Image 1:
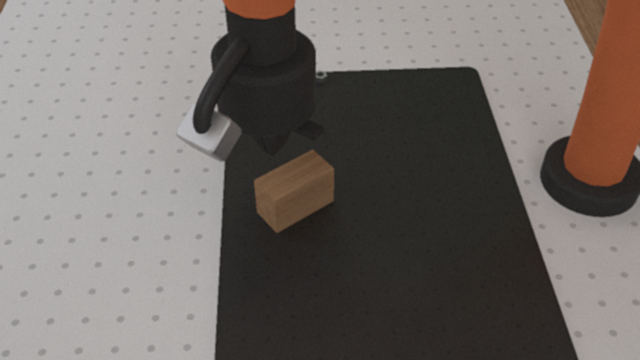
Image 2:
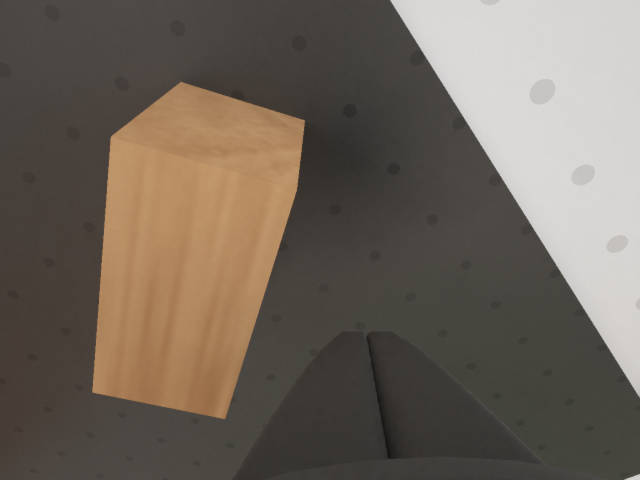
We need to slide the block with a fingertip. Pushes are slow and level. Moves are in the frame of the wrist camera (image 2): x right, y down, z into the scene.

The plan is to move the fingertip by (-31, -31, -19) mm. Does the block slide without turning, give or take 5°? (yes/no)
no

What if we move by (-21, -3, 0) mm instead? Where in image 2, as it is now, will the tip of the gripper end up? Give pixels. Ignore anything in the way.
(272, 330)

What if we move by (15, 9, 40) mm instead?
(399, 341)

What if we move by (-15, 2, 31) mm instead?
(303, 325)
